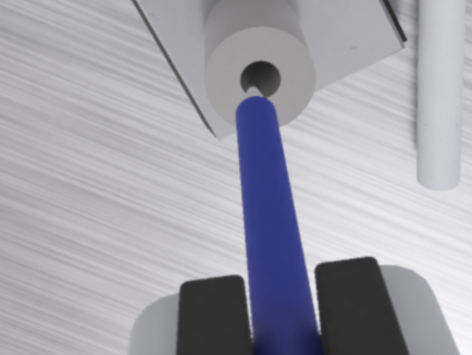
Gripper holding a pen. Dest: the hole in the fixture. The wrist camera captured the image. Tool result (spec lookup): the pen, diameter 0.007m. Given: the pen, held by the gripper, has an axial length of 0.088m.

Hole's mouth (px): (260, 79)
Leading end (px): (251, 85)
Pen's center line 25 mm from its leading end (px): (260, 146)
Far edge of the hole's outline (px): (263, 98)
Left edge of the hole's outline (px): (240, 83)
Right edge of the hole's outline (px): (280, 76)
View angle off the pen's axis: 22°
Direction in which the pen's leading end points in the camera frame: [-0.08, -0.25, 0.96]
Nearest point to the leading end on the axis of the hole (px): (263, 95)
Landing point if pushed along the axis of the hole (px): (249, 70)

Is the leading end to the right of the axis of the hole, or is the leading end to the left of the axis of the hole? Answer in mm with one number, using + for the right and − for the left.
-2

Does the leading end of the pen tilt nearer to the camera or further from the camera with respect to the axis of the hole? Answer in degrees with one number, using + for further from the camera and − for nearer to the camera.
0

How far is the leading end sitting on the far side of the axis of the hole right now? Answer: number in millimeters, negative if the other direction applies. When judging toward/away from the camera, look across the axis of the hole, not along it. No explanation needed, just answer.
-2

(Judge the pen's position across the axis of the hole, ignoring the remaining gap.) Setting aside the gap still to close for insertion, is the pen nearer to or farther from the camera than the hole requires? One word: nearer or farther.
nearer

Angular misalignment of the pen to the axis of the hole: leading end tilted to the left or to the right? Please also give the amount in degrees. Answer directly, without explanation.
0°
